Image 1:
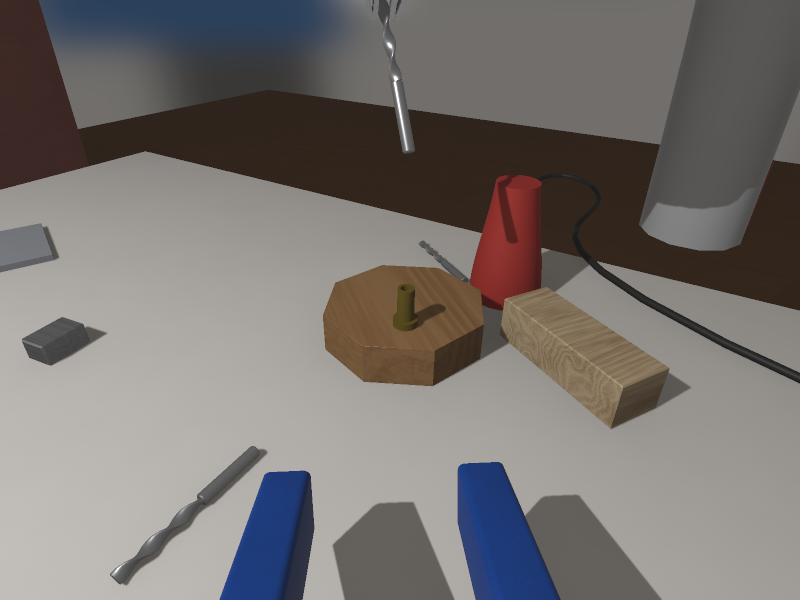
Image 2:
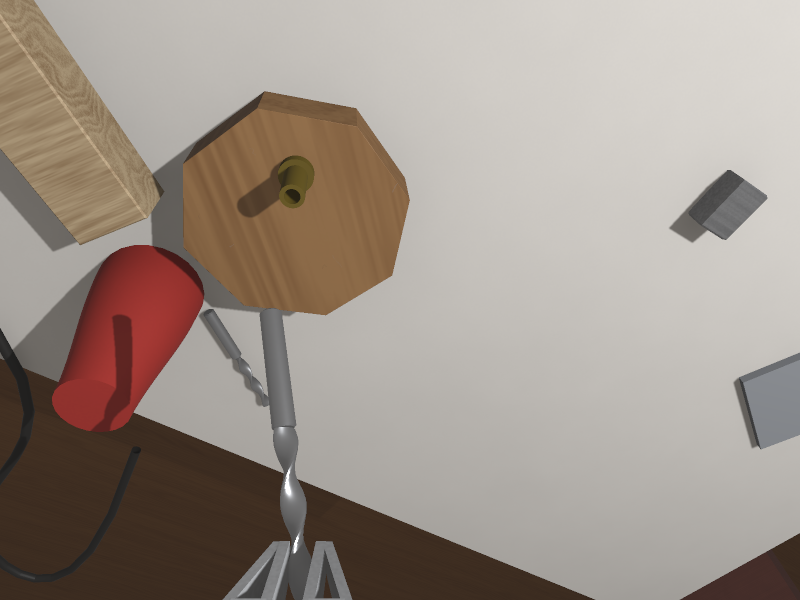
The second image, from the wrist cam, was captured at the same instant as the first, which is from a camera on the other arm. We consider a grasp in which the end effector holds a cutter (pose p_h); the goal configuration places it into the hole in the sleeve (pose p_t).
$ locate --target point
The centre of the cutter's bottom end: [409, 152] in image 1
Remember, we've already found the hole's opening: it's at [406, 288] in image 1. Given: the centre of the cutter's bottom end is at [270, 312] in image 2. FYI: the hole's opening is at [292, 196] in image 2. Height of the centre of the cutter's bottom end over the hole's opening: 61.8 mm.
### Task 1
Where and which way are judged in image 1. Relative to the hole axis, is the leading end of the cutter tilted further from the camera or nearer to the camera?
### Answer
nearer
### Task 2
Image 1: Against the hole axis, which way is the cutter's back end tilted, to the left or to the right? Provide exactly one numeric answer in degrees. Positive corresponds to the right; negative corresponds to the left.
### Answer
-11.7
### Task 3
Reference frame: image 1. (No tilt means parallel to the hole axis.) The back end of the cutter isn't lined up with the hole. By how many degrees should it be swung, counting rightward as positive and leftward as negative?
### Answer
+11.7°
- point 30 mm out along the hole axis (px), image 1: [407, 227]
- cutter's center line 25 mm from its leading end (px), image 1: [397, 87]
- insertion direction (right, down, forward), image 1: [-0.01, 0.85, 0.52]
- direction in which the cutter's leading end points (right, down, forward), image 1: [0.18, 0.98, 0.12]
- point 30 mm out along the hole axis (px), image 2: [283, 243]
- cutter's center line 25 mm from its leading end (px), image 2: [283, 418]
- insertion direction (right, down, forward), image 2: [-0.08, -0.57, 0.82]
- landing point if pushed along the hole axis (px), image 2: [292, 196]
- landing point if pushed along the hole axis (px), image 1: [406, 288]
